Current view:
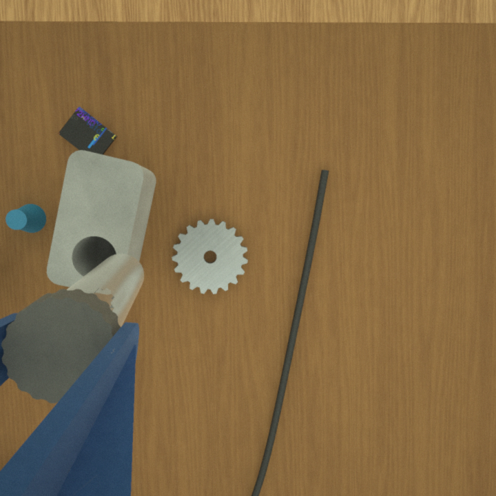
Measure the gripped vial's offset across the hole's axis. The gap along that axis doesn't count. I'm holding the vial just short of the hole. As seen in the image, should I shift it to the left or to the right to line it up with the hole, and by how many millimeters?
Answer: To the left, 20.9 mm
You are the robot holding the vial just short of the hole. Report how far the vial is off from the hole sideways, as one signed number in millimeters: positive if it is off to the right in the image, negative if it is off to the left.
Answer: +20.9 mm
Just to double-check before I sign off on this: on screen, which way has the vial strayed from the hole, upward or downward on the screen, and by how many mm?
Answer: Downward, 6.2 mm
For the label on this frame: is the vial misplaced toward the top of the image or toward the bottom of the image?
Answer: Bottom
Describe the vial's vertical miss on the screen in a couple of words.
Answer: Too far down
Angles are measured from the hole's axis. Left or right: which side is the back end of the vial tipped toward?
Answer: Right
